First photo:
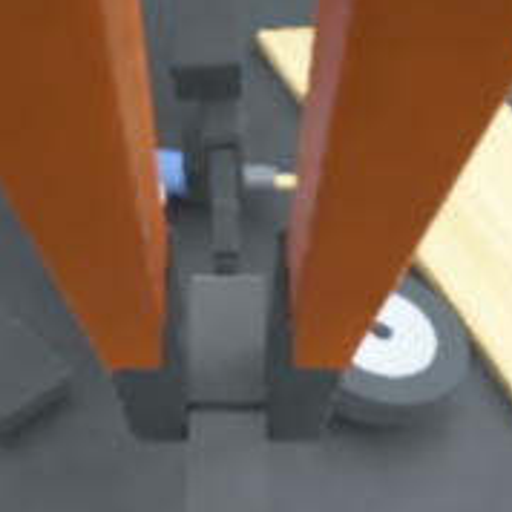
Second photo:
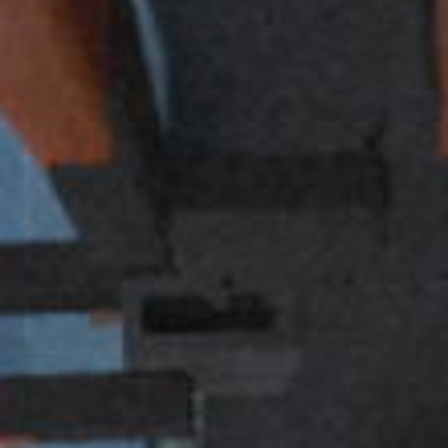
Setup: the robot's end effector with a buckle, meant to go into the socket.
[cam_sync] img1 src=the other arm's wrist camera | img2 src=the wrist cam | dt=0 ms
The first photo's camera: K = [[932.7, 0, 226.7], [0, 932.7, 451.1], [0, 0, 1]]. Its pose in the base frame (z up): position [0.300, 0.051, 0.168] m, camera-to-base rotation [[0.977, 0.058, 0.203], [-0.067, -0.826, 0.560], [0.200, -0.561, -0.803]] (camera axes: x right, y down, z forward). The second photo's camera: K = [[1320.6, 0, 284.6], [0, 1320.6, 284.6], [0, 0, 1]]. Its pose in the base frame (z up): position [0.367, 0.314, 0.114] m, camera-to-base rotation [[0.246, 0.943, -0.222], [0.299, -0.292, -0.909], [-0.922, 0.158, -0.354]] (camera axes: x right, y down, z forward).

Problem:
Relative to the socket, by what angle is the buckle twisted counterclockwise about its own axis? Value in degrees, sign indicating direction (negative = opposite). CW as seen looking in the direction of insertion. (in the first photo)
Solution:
-1
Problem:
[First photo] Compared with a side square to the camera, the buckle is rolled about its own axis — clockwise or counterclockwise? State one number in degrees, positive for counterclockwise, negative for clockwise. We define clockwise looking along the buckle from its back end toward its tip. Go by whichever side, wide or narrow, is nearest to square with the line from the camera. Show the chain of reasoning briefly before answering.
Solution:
Across its tip, its midline runs from (213, 275) to (238, 274)
Square to the camera, that would run from (213, 275) to (238, 274)
So it's rolled about 0°
So: 0
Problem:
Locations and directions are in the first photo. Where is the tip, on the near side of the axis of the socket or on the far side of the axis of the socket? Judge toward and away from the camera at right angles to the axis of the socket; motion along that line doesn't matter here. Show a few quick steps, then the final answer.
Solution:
The first photo: tip at (226, 275), socket at (227, 315)
The second photo: tip at (277, 290), socket at (212, 313)
Let g be the gap along the axis, d the offset away from the first photo's camera, and s the offset to the right in the first photo
s ≈ -0.1 mm
In the first photo it looks 6.8 mm out along the axis: 0.87 g - 0.49 d = 6.8
In the second photo it looks 7.6 mm across the axis (right is positive): 0.99 d + 0.15 s = 7.6
Solving: g = 12.1 mm, d = 7.7 mm
So: Far side
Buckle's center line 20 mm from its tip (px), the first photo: (222, 173)
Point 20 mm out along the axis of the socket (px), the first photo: (227, 209)
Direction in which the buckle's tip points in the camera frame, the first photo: [0.03, 0.96, -0.29]
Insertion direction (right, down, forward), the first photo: [0.00, 0.93, -0.36]
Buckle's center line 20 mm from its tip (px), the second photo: (276, 244)
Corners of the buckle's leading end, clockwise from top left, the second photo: (213, 275), (341, 273), (342, 306), (213, 308)
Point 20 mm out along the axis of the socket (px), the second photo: (217, 277)
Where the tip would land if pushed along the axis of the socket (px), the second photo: (270, 311)
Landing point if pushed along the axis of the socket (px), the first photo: (226, 338)
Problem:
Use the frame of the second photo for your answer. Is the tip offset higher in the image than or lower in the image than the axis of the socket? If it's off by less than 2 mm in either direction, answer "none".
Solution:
none
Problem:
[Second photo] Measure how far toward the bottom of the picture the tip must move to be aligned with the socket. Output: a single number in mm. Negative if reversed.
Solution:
0.4
